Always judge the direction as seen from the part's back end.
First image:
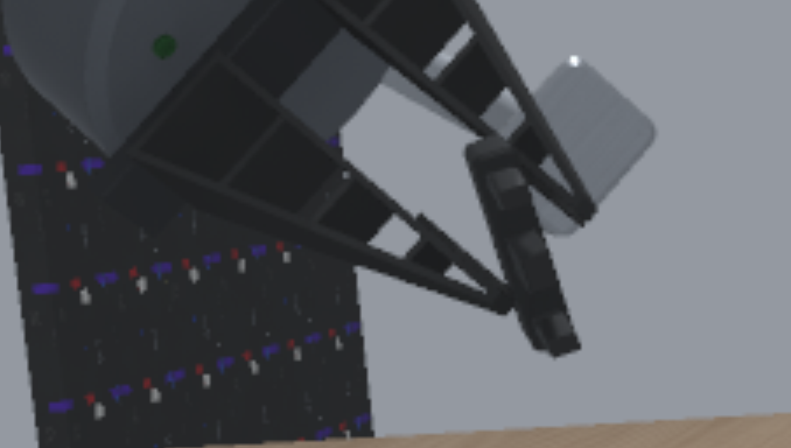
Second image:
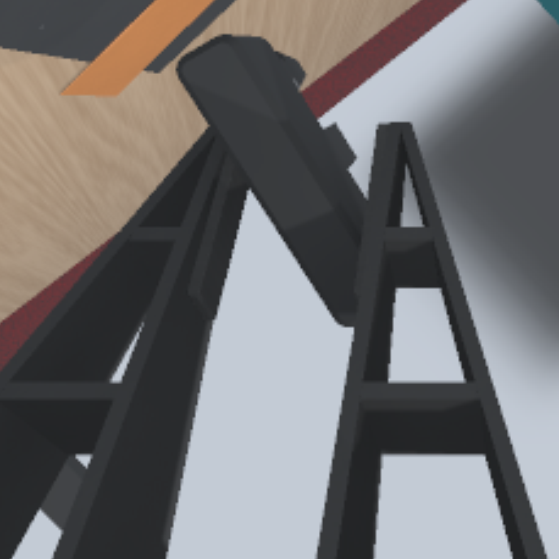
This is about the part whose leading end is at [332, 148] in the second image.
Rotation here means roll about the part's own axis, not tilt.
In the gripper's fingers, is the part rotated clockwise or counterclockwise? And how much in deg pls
counterclockwise, 30°
